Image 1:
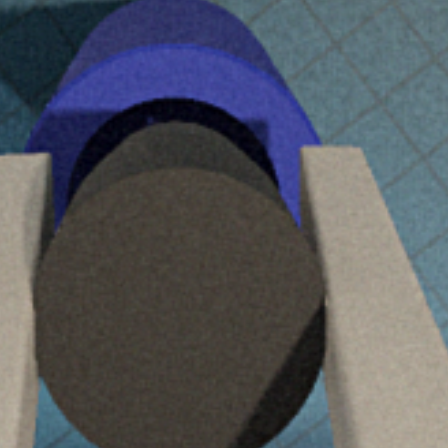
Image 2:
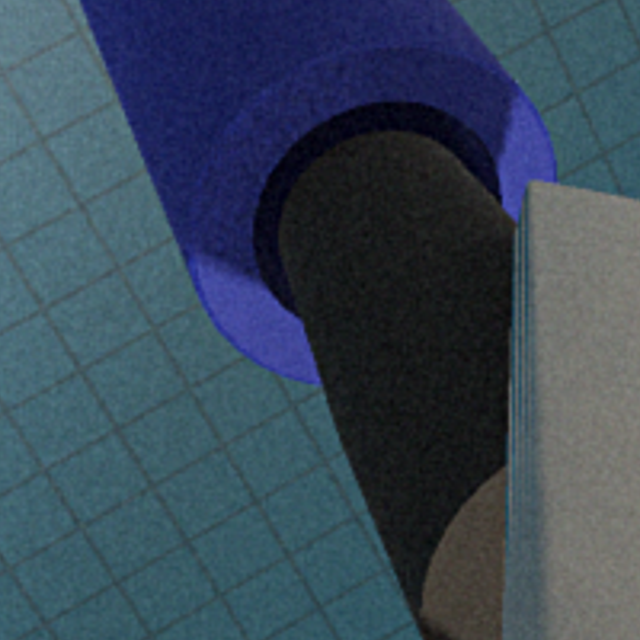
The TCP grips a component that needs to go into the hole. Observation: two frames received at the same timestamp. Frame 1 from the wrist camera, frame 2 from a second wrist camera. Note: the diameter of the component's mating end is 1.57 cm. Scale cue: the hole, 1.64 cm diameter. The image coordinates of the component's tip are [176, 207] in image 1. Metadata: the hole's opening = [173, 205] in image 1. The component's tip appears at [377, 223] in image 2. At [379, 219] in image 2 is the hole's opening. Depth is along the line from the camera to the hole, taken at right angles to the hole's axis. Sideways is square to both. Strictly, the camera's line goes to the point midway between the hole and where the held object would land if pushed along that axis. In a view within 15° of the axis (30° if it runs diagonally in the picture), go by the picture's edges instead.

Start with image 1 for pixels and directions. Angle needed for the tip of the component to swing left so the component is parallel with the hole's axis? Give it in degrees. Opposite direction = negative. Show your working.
Tip at [176, 207]
30 mm back along its center line: [179, 291]
If it were straight, that would be at [179, 291]
The difference has a component of 0.0 px left
At about 16.72 px/mm, that's 0.0 / 16.72 = 0.0 mm
Its tail end leans asin(0.0 / 30) = 0° that way
=> 0
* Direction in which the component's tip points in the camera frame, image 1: [0.01, 0.09, 1.00]
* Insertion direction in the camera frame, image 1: [0.01, 0.09, 1.00]
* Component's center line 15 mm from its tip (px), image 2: [448, 343]
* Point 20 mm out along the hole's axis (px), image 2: [477, 384]
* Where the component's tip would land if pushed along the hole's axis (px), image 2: [377, 222]
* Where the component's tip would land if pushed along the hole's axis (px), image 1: [176, 207]
